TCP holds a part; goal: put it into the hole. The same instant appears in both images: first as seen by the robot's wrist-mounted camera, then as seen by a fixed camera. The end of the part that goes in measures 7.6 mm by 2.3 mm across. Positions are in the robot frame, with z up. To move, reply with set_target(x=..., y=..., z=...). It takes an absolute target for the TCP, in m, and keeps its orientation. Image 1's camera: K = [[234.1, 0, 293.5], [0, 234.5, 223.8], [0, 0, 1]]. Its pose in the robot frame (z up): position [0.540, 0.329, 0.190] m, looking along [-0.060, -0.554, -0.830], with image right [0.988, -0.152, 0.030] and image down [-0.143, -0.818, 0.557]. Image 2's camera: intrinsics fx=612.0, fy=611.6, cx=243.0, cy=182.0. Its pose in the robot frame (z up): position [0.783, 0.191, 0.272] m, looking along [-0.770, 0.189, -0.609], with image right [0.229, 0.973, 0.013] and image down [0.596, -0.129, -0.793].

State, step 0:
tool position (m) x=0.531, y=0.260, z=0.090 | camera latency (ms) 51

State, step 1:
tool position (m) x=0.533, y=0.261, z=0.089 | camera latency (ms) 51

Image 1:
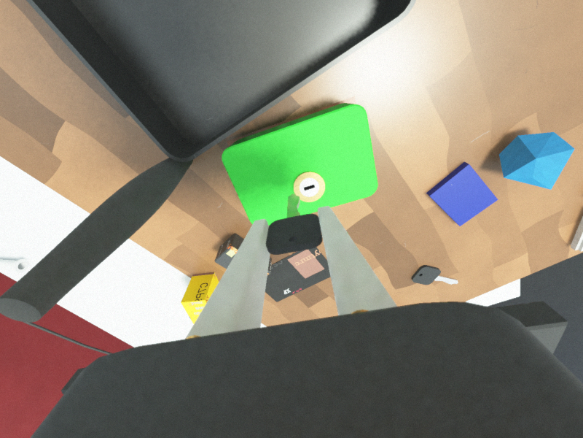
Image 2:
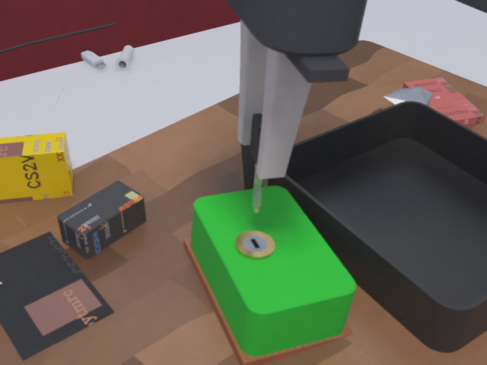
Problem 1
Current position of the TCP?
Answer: x=0.533, y=0.261, z=0.089
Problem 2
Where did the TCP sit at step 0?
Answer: x=0.531, y=0.260, z=0.090
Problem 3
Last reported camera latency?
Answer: 51 ms
